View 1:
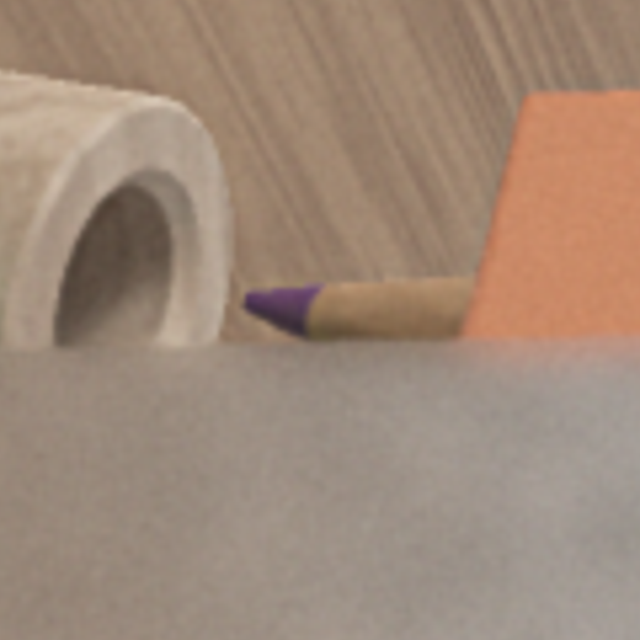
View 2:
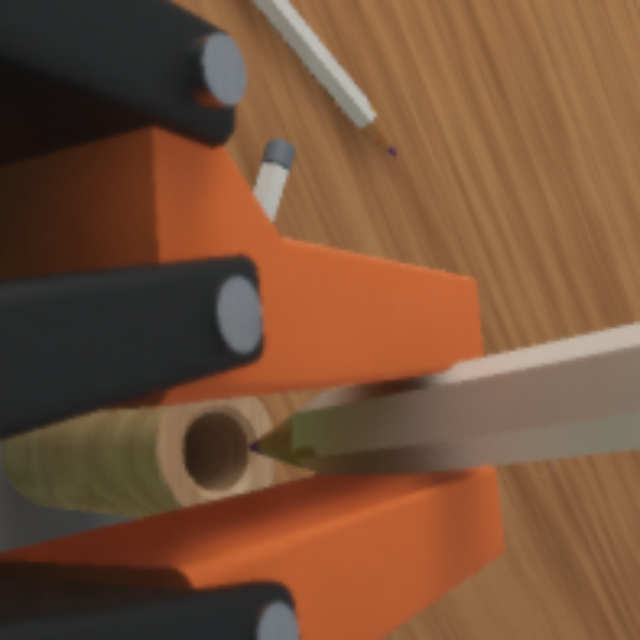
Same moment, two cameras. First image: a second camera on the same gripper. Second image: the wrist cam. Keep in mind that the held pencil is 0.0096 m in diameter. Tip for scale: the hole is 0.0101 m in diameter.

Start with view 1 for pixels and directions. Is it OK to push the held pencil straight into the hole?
No. Tilt the held pencil's tail end 8.4° away from the camera, pivoting on its leading end. Shift the held pencil 1 mm down in the image. Then push it straight in.
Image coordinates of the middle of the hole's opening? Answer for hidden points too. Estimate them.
(129, 300)
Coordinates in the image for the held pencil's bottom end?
(250, 301)
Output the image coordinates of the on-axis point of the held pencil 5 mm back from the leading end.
(340, 320)
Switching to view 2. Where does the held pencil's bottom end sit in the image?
(252, 447)
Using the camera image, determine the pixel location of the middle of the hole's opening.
(220, 452)
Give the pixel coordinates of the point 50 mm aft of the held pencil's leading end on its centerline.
(530, 404)
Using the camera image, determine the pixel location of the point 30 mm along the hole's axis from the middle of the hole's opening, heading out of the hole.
(381, 450)
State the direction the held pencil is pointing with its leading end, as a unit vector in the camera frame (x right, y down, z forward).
[-0.71, 0.20, 0.68]
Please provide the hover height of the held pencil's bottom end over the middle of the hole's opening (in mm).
6 mm
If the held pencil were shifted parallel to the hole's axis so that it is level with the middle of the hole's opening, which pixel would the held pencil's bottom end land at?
(226, 447)
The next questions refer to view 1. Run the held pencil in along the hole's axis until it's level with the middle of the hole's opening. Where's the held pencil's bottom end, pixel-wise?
(140, 281)
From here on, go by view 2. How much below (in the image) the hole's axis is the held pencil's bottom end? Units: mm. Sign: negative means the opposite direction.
-1
